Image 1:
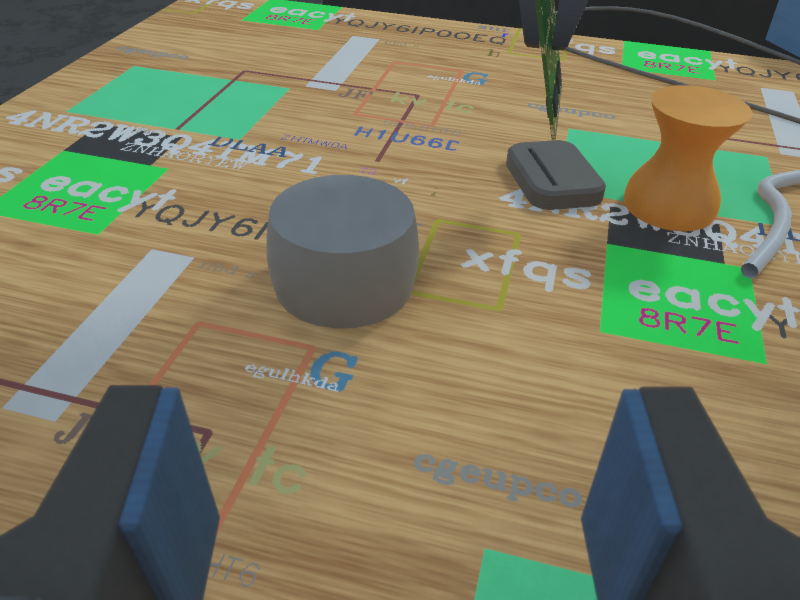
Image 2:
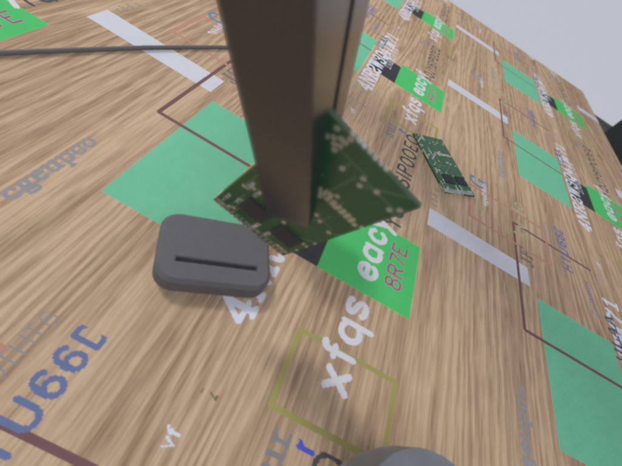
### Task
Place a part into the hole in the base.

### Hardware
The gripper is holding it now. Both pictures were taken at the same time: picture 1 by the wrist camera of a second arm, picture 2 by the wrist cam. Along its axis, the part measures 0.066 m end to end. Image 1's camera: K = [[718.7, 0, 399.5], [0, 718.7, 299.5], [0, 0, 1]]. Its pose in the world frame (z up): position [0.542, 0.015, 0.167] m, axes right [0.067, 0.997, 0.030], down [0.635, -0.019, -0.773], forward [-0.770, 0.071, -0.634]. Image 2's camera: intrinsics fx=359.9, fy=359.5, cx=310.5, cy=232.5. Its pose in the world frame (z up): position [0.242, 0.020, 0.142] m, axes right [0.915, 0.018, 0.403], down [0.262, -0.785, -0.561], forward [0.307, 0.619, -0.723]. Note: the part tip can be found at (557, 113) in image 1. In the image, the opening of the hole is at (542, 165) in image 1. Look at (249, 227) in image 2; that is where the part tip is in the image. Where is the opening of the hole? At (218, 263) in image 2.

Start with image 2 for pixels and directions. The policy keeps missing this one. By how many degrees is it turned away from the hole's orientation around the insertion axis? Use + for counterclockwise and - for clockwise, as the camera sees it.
-25°

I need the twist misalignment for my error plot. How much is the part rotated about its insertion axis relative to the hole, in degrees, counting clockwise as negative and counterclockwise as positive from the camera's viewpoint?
-25°

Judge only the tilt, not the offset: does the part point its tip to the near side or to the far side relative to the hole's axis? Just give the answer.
Far side

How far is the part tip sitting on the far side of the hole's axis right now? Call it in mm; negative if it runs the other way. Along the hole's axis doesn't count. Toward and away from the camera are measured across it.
+1.9

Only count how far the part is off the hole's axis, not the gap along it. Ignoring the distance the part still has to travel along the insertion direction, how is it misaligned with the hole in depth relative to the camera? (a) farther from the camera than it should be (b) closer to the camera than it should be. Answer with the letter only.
a

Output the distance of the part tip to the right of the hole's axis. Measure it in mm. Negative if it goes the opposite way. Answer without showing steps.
+5.3

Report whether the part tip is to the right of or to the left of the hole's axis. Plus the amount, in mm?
Right, 5.3 mm

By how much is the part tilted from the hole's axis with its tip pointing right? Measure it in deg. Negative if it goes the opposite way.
-16

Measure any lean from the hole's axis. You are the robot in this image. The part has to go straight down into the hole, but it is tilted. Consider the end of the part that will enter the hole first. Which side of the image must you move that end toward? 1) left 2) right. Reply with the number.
2
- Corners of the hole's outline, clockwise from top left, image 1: (527, 148), (531, 148), (557, 184), (553, 185)
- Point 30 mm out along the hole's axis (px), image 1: (552, 103)
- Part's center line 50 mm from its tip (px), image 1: (546, 9)
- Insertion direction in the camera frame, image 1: [-0.03, 0.77, 0.63]
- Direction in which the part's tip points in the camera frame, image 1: [0.25, 0.57, 0.78]
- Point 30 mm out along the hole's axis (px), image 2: (236, 222)
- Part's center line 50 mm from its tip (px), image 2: (333, 182)
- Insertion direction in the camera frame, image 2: [-0.40, 0.56, 0.72]
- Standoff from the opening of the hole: 28.1 mm
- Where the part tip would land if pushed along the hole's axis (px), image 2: (231, 264)
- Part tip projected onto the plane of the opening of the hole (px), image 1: (546, 172)
